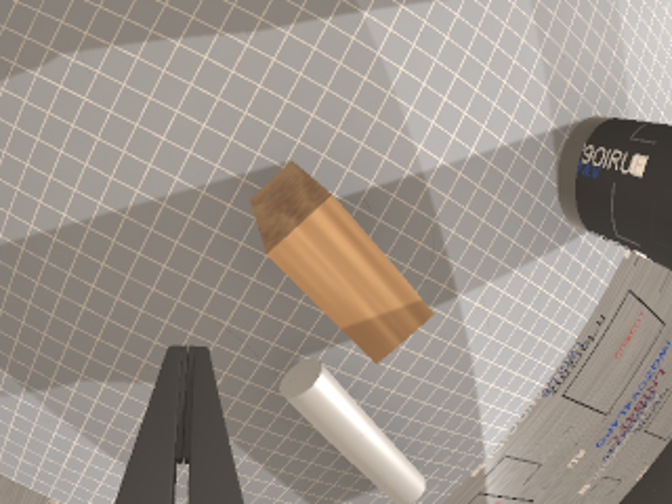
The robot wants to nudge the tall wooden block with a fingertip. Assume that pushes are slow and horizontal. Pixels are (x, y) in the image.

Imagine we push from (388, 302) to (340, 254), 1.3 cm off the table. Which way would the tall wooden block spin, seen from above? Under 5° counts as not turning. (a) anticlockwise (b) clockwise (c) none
c
